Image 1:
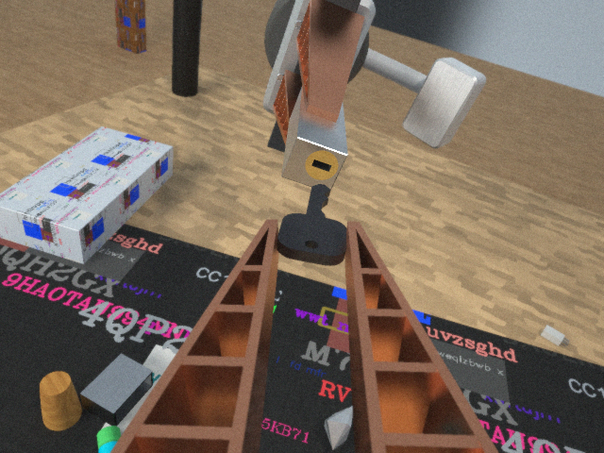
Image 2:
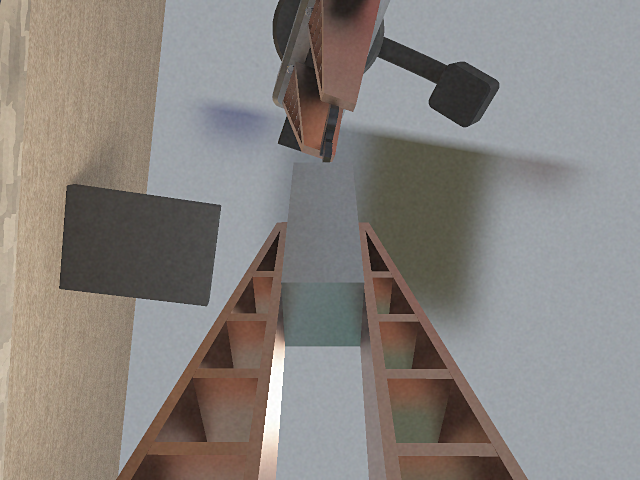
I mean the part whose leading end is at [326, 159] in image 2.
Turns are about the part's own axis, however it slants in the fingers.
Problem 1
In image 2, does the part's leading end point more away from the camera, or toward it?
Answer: toward

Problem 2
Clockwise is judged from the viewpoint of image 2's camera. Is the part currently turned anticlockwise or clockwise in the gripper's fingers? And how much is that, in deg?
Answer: 8° anticlockwise

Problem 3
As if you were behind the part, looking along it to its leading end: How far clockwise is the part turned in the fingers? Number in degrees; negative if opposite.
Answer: 8

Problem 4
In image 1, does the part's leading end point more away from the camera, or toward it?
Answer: away
